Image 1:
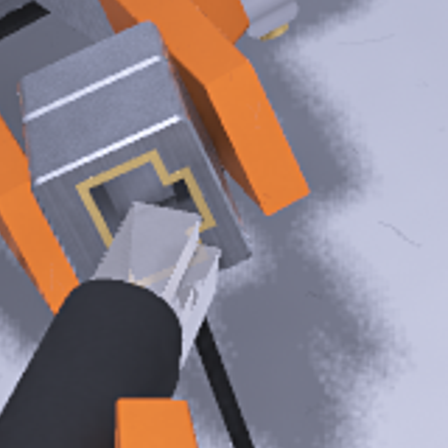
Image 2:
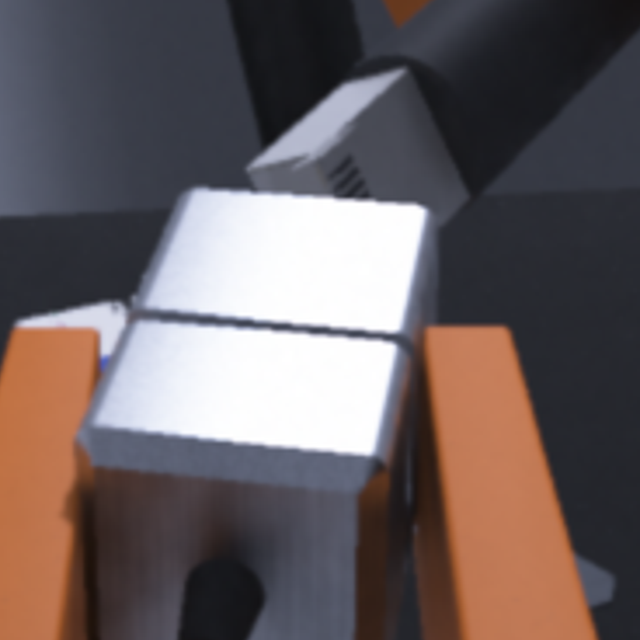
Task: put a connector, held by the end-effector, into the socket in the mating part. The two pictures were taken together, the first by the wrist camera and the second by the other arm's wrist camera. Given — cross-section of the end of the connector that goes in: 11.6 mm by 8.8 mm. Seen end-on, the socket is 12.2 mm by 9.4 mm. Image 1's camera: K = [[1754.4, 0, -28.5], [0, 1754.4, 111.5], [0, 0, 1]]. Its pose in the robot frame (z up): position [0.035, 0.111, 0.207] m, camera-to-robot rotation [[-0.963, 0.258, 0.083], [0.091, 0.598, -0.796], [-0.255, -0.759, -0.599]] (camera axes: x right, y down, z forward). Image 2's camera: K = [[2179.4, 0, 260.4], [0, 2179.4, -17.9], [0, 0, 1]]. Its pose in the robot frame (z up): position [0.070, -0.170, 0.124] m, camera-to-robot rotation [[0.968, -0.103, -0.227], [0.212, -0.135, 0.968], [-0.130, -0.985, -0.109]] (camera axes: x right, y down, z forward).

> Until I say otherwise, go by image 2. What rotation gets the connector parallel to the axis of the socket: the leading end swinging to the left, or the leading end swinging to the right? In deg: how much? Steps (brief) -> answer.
Leading end at (311, 231)
30 mm back along its center line: (493, 59)
If it were straight, that would be at (363, 63)
The difference has a component of 121.7 px to the right
At about 11.79 px/mm, that's 121.7 / 11.79 = 10.3 mm
Its rear end leans asin(10.3 / 30) = 20° that way, so its leading end points to the left
So: 20° right
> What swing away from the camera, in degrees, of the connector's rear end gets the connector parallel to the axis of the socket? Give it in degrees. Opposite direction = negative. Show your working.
Leading end at (311, 231)
30 mm back along its center line: (493, 59)
If it were straight, that would be at (363, 63)
The difference has a component of 52.6 px nearer to the camera
At about 10.64 px/mm, that's 52.6 / 10.64 = 4.9 mm
Its rear end leans asin(4.9 / 30) = 9° that way, so its leading end points further from the camera
So: 9
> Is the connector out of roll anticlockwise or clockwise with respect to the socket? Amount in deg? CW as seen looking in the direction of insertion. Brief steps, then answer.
Across its leading end, its midline runs from (277, 162) to (344, 299)
Matched to the socket, that would run from (309, 164) to (312, 296)
So it's rolled about 28° clockwise
So: 28° clockwise
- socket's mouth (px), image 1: (143, 222)
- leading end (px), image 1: (163, 256)
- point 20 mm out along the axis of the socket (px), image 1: (167, 317)
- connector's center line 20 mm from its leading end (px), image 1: (106, 372)
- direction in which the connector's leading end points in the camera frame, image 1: [0.35, -0.45, 0.82]
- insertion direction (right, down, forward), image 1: [-0.02, -0.39, 0.92]
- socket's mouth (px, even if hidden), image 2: (307, 314)
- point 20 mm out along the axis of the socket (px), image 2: (346, 181)
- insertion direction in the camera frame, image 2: [-0.17, 0.38, -0.91]
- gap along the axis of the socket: 10.2 mm
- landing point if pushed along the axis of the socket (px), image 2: (288, 302)
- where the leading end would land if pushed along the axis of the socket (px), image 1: (151, 210)
